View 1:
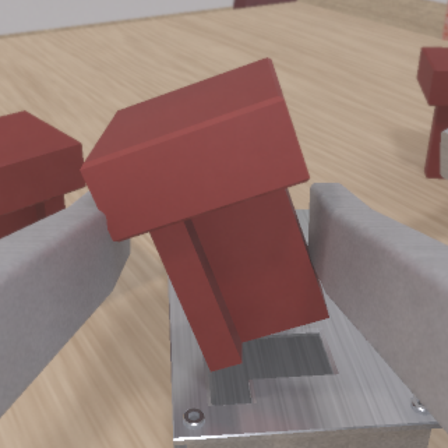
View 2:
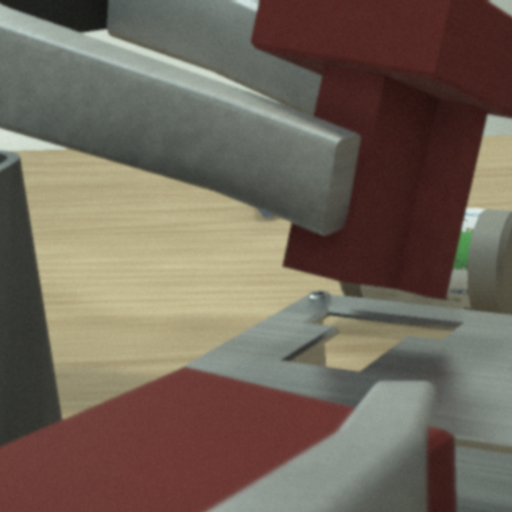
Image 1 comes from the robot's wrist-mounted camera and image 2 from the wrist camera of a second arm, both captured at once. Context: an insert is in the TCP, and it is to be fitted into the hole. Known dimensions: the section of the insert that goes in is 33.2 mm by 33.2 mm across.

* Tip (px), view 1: (268, 318)
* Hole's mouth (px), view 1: (267, 353)
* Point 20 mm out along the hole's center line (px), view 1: (269, 297)
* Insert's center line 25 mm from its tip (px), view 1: (238, 242)
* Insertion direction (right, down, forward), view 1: [0.00, 0.89, 0.45]
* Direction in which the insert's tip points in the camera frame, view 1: [0.34, 0.88, 0.34]
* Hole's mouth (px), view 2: (359, 338)
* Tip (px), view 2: (350, 279)
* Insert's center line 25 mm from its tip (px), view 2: (374, 172)
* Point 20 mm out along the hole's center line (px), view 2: (354, 255)
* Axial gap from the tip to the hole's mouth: 14.0 mm
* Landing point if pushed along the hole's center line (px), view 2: (354, 337)
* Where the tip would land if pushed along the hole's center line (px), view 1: (266, 356)
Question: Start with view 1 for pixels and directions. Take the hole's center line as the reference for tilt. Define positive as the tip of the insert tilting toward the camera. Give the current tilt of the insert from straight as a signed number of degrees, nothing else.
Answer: 3
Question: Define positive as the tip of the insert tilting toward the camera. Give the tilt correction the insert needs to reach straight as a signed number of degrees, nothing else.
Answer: -3
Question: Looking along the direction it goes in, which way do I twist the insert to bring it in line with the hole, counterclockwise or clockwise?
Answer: Twist it 5° counterclockwise.
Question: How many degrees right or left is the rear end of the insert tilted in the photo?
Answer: 20° left.
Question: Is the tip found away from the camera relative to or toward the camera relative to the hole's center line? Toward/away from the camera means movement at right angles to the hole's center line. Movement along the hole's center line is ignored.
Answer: Toward
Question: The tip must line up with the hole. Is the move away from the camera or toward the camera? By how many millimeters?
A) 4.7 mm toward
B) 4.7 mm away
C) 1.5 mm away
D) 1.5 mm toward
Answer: C
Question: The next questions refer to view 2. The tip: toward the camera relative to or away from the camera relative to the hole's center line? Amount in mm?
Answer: 1.1 mm away
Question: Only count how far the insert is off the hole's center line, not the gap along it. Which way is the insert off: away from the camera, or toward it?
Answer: away
